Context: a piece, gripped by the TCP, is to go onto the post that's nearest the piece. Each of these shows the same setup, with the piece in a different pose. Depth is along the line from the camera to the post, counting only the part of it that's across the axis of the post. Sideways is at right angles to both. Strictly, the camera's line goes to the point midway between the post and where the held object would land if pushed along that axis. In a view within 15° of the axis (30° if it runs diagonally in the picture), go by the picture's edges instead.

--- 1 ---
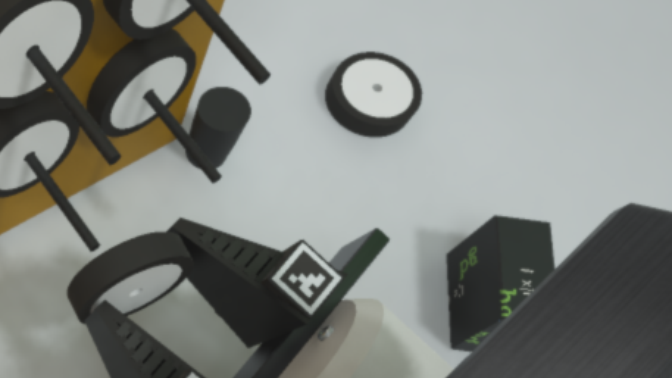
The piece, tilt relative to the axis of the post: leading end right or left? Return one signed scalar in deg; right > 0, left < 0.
+8
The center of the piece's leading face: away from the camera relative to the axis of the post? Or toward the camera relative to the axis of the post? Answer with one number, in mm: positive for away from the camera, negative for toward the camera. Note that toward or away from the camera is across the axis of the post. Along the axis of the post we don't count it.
+1.3
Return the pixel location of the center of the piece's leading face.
(122, 267)
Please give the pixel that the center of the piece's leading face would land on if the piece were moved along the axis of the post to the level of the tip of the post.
(104, 242)

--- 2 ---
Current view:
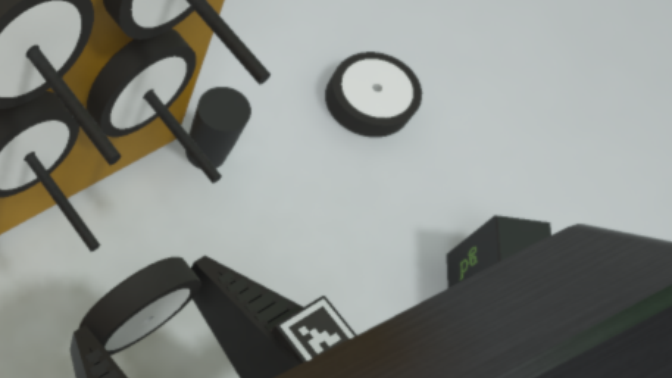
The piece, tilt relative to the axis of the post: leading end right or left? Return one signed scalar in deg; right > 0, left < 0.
0
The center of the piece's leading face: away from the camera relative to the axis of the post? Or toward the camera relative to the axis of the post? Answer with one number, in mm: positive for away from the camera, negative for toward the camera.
0.0
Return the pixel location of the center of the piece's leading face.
(130, 296)
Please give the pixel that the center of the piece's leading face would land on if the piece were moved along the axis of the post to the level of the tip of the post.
(95, 247)

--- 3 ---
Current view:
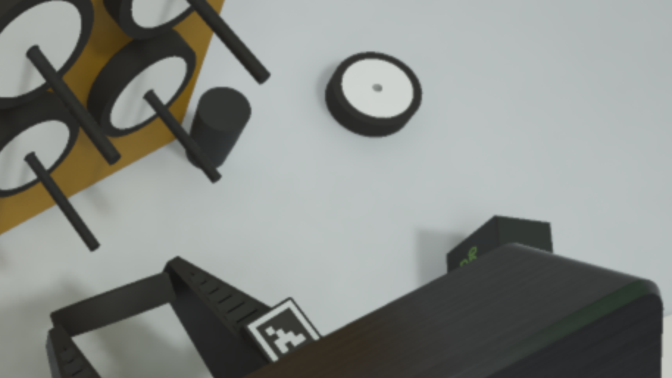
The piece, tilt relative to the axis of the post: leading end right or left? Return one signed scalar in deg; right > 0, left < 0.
+16
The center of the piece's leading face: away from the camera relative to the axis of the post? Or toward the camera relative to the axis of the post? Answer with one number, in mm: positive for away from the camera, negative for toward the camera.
+2.8
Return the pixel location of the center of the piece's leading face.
(107, 292)
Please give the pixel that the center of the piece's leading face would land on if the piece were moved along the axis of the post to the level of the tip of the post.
(84, 259)

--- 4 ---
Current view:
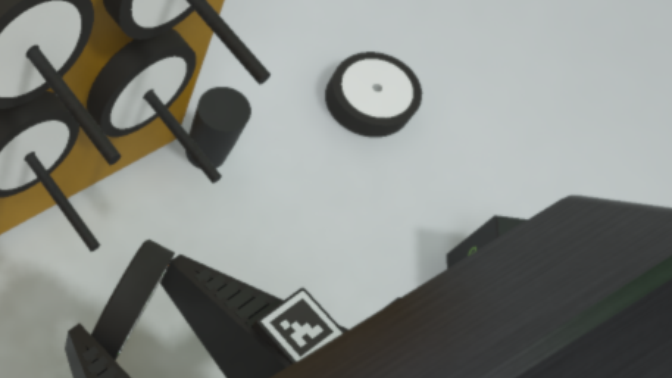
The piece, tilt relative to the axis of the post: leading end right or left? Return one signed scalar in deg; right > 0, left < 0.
-26
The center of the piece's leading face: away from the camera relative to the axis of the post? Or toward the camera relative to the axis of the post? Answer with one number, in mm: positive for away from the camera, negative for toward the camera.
-4.8
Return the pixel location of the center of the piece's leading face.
(115, 296)
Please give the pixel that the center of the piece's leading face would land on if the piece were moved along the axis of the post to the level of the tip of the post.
(83, 250)

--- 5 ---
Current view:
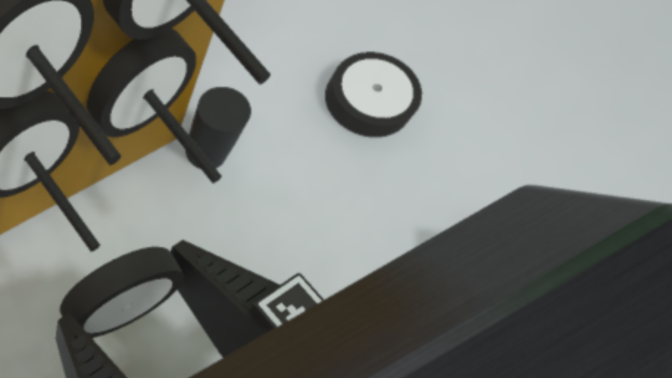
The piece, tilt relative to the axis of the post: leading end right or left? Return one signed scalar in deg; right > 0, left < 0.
+6
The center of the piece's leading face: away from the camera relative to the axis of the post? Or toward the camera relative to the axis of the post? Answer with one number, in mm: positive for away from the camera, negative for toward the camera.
+3.0
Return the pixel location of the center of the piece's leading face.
(114, 281)
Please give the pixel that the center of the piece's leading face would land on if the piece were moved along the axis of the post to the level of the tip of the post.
(93, 253)

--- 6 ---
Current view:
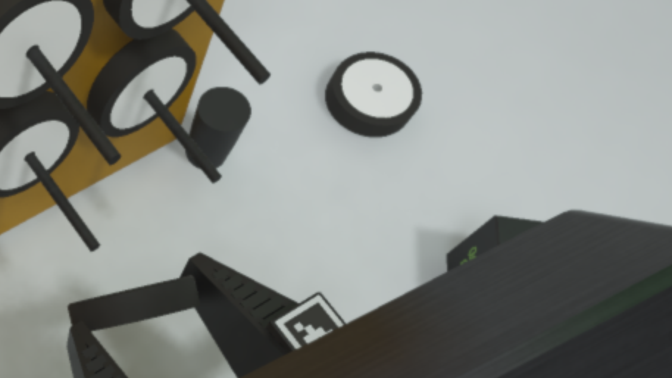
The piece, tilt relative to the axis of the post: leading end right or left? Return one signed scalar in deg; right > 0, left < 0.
+23
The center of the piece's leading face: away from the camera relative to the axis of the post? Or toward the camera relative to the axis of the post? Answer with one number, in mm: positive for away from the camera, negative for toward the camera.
-2.6
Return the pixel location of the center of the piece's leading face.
(129, 289)
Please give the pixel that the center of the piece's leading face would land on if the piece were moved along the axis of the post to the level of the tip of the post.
(96, 243)

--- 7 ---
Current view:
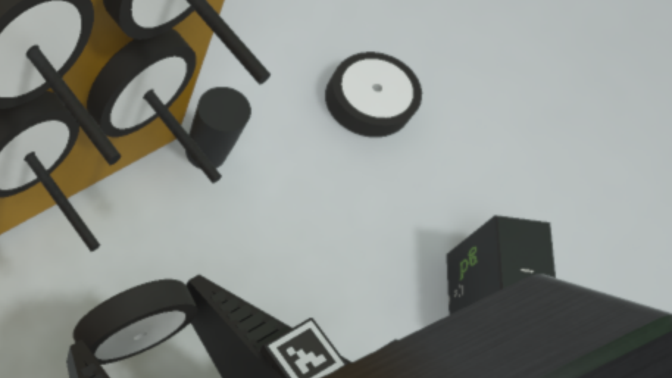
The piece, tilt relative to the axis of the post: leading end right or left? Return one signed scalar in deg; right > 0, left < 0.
+10
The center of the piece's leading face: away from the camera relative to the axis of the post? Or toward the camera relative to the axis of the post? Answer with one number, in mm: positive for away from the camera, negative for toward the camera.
+8.3
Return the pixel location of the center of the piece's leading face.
(128, 310)
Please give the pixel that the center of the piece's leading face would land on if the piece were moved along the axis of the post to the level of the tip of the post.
(92, 260)

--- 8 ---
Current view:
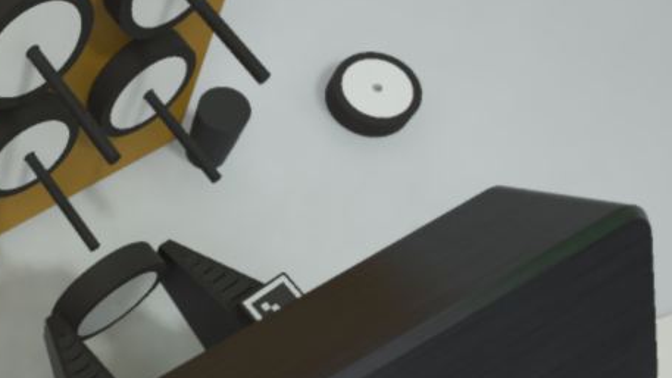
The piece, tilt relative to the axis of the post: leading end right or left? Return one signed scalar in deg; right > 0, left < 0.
-3
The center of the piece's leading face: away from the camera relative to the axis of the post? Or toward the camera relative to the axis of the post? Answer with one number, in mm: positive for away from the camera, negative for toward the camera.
+3.4
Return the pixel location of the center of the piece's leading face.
(99, 282)
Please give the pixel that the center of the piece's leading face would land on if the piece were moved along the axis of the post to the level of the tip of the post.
(84, 260)
